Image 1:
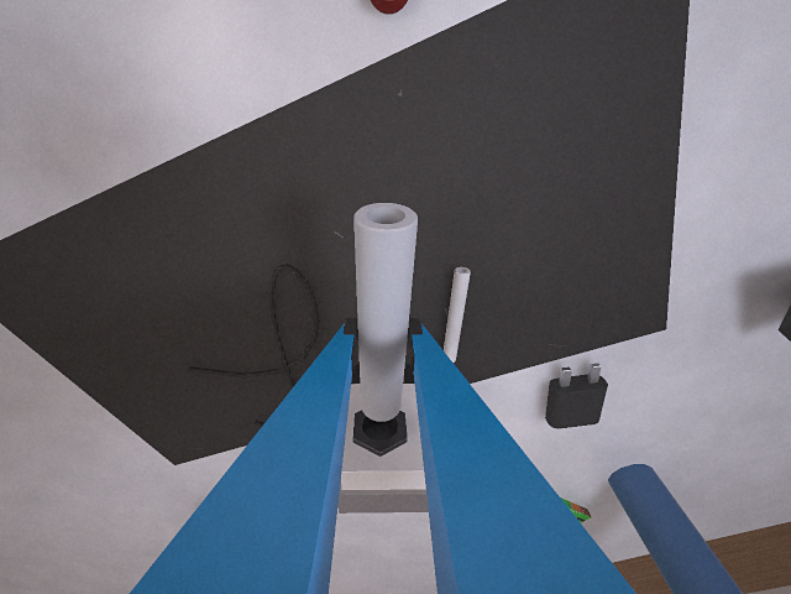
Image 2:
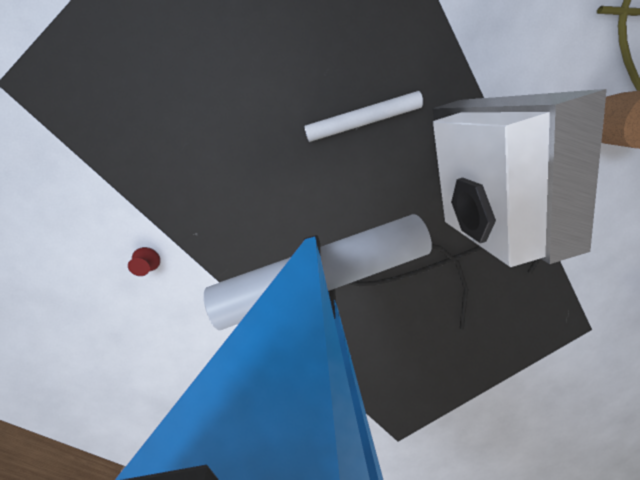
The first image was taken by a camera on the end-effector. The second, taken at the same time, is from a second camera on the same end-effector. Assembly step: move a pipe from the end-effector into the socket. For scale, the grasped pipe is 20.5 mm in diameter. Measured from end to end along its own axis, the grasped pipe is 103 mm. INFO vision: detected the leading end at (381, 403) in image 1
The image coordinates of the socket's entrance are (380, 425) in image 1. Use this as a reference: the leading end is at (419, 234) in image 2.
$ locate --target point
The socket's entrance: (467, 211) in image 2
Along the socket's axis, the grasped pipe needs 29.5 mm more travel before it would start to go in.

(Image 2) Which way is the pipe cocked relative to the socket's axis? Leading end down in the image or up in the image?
up
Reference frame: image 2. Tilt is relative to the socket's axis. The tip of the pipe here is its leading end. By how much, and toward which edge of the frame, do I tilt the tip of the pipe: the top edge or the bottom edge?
3° toward the bottom edge
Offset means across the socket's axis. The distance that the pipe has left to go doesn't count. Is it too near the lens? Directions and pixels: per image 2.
Yes
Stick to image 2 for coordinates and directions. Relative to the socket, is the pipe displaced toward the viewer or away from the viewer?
Toward the viewer
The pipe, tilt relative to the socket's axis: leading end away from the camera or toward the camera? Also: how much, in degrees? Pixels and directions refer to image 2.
away, 7 degrees
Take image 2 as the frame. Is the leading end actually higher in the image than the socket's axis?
no
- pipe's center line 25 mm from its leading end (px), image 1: (381, 371)
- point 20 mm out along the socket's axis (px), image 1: (380, 401)
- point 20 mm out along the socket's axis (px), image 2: (429, 222)
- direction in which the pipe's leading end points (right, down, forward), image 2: [0.94, -0.33, 0.09]
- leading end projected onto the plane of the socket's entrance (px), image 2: (478, 216)
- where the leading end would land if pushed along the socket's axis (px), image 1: (380, 439)
